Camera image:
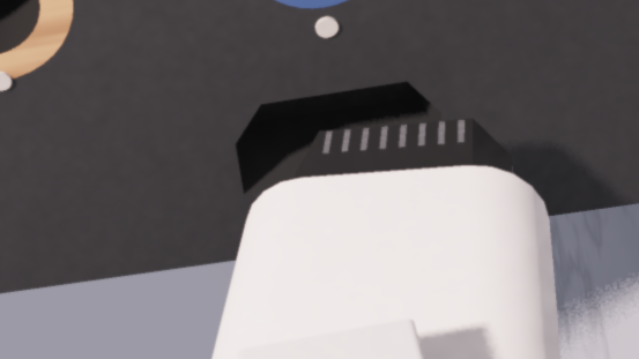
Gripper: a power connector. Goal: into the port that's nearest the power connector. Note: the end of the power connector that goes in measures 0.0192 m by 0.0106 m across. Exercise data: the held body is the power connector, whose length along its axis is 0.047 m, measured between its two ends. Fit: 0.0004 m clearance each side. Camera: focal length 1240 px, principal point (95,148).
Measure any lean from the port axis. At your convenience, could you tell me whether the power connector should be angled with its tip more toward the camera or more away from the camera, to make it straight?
Toward

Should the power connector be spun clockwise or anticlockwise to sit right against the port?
clockwise

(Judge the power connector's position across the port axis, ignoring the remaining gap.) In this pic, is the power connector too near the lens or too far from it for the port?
Too near

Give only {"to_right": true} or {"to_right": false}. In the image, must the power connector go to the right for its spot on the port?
{"to_right": false}

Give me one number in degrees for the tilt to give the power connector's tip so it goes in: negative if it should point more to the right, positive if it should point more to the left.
+11°
